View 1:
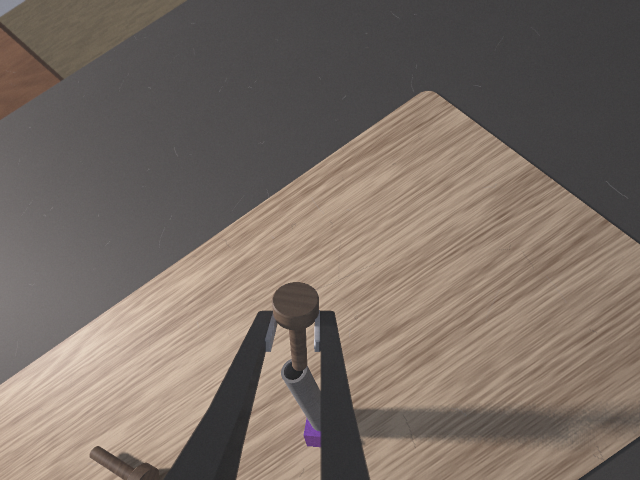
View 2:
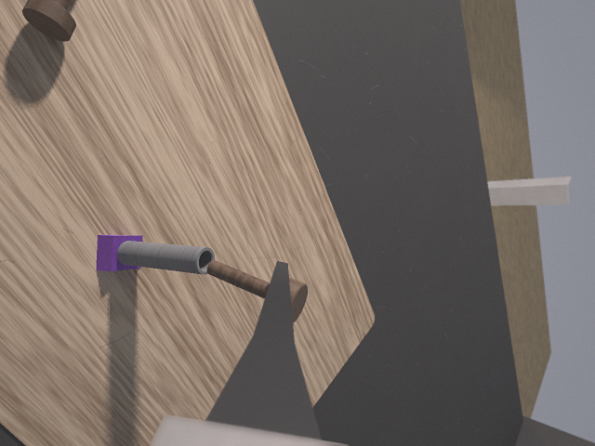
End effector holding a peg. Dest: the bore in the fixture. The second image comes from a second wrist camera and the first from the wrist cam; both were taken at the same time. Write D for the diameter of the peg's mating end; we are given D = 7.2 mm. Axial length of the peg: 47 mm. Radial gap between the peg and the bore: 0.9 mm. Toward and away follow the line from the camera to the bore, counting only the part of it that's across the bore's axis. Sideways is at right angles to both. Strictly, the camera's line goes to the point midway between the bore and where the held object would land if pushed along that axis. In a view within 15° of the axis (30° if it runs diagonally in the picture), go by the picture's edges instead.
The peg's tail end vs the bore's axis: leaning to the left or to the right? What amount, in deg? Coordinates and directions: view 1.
12.5° right
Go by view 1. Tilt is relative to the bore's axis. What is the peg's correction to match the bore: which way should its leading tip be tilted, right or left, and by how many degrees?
Right, 12.5 degrees
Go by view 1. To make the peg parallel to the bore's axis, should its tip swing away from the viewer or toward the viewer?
toward
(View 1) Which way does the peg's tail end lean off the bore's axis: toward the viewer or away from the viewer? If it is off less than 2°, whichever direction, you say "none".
toward
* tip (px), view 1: (299, 363)
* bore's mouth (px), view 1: (294, 370)
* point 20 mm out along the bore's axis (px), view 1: (280, 346)
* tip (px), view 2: (212, 267)
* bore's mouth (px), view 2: (206, 260)
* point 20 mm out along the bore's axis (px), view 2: (241, 264)
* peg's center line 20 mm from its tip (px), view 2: (246, 282)
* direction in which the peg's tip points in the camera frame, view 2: [-0.88, -0.29, 0.38]
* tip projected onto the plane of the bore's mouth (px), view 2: (208, 266)
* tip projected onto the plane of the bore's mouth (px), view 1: (300, 366)
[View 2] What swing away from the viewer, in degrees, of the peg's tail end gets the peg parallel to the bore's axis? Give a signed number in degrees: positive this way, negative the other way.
-4.0
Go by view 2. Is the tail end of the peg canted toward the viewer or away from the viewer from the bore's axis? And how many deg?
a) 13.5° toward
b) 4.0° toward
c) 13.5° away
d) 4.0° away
d
